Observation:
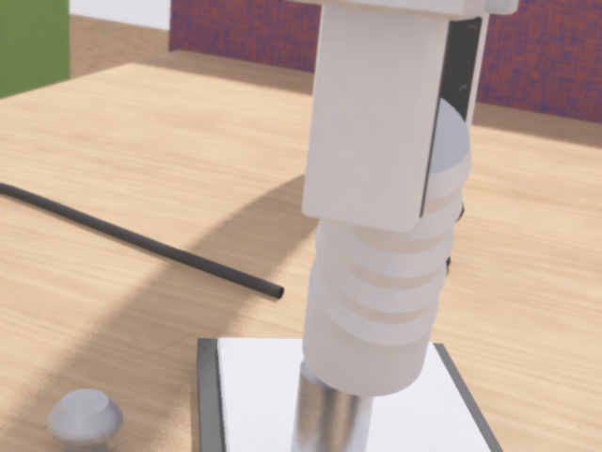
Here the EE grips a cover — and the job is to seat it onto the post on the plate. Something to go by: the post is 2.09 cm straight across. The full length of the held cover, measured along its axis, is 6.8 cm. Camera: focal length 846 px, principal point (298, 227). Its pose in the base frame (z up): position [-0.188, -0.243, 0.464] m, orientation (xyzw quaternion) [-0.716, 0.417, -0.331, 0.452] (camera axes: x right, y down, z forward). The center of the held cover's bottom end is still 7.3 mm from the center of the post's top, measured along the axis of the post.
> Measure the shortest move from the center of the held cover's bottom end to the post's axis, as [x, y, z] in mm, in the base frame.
[-0.5, 5.8, 0.0]

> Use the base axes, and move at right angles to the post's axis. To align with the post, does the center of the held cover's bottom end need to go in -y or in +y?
+y

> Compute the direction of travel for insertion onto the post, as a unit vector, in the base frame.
[0.00, 0.00, -1.00]

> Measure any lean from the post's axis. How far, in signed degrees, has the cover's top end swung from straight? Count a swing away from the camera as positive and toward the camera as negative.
-14°

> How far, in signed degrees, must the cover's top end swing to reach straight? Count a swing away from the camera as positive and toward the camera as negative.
+14°

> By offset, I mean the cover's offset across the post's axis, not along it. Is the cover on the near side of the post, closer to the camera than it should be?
Yes

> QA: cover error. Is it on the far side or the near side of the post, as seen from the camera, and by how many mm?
Near side, 1.3 mm
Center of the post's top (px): (338, 369)
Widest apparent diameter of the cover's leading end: 123 px
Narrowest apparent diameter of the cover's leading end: 85 px
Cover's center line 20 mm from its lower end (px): (372, 293)
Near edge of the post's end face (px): (335, 390)
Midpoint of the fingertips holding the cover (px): (395, 186)
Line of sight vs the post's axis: 59°
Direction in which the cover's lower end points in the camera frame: [-0.08, 0.81, 0.59]
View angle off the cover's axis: 46°
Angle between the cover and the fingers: 19°
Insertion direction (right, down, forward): [-0.10, 0.92, 0.37]
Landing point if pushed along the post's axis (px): (359, 375)
